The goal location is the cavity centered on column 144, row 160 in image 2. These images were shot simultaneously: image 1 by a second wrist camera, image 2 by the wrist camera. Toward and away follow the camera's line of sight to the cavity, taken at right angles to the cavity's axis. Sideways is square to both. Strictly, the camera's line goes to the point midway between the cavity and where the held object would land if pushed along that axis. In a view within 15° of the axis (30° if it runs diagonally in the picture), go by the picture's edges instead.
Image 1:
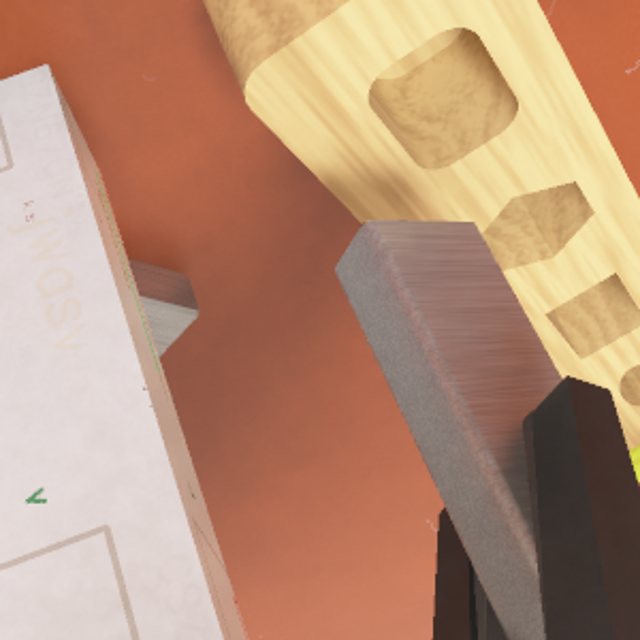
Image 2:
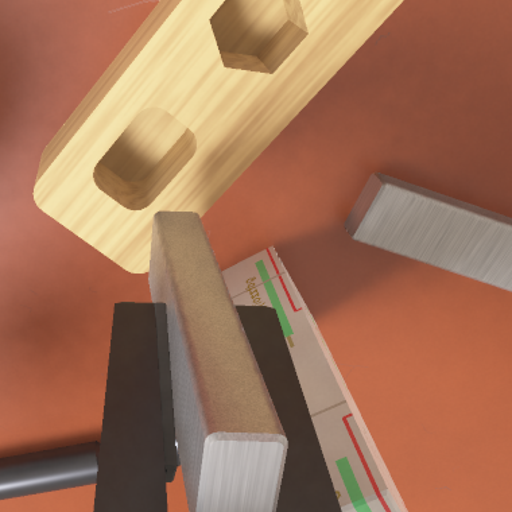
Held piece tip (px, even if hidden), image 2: (173, 248)
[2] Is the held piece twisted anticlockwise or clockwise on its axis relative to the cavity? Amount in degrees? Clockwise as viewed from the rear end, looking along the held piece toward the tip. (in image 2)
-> Anticlockwise, 36 degrees
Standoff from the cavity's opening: 20.0 mm
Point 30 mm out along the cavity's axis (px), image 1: (541, 276)
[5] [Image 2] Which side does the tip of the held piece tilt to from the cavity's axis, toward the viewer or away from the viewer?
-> Away
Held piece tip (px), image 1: (404, 244)
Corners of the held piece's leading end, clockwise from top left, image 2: (156, 212), (196, 213), (189, 282), (151, 281)
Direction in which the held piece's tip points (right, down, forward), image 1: [-0.36, -0.81, 0.47]
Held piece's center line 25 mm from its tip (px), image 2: (188, 304)
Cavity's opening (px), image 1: (445, 103)
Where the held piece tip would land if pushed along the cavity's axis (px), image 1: (348, 128)
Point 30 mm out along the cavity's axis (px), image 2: (152, 212)
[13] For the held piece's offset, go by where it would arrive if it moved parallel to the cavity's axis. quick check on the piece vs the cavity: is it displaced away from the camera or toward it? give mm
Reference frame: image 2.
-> away from the camera, 13.1 mm
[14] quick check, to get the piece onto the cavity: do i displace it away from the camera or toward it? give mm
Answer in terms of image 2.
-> toward the camera, 13.1 mm
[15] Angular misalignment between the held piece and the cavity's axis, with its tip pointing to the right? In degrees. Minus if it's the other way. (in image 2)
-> -2
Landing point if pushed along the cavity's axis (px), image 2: (166, 210)
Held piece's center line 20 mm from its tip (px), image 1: (473, 378)
